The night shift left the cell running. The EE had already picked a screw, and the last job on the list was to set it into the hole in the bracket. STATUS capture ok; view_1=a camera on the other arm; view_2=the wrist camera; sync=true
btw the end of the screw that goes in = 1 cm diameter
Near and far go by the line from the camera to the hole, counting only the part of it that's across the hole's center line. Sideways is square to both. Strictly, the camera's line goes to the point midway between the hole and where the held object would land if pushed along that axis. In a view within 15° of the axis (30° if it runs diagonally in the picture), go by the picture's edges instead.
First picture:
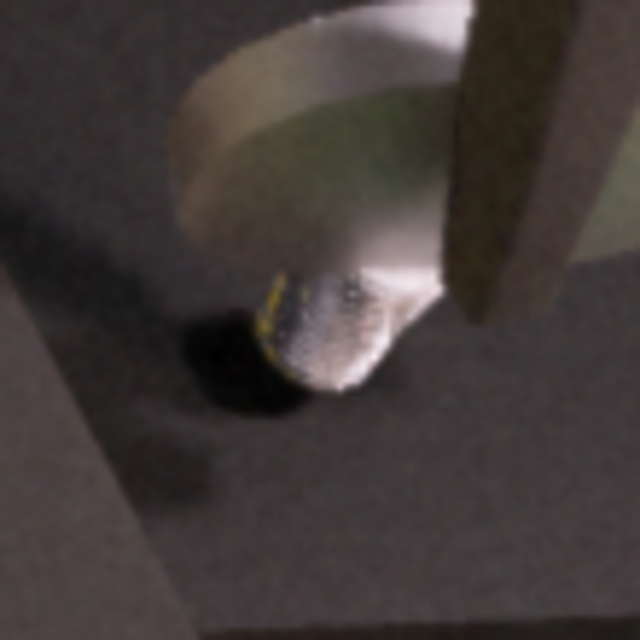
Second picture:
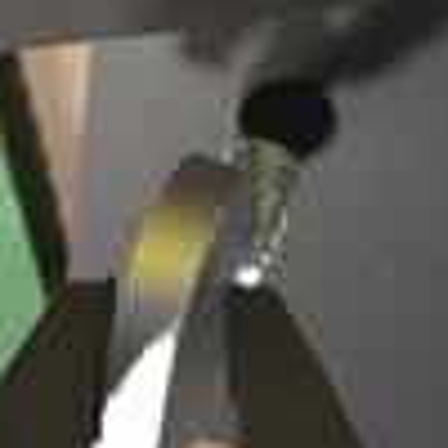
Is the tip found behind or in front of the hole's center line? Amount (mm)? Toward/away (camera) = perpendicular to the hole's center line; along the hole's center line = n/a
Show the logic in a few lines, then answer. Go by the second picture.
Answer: The second picture: tip at (261,173), hole at (287,121)
The first picture: tip at (314,332), hole at (248,357)
Let g be the gap along the axis, d the offset away from the second picture's camera, and s the offset to the right in the second picture
s ≈ -2.1 mm
In the second picture it looks 6.3 mm out along the axis: 0.53 g + 0.85 d + 0.01 s = 6.3
In the first picture it looks 4.0 mm across the axis (right is positive): 0.84 d - 0.54 s = 4.0
Solving: g = 6.5 mm, d = 3.4 mm
Answer: 3.4 mm behind
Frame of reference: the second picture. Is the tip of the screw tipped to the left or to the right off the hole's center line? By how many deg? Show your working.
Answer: Tip at (261,173)
30 mm back along its center line: (178,332)
If it were straight, that would be at (234,341)
The difference has a component of 56.3 px to the left
At about 9.93 px/mm, that's 56.3 / 9.93 = 5.7 mm
Its tail end leans asin(5.7 / 30) = 11° that way, so its tip points to the right
Answer: 11 deg right
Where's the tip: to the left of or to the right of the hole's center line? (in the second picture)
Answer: Left
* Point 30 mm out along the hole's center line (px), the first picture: (346,126)
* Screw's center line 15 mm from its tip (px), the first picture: (380,252)
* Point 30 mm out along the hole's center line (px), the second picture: (264,278)
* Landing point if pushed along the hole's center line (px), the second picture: (266,143)
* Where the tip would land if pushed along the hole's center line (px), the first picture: (294,375)
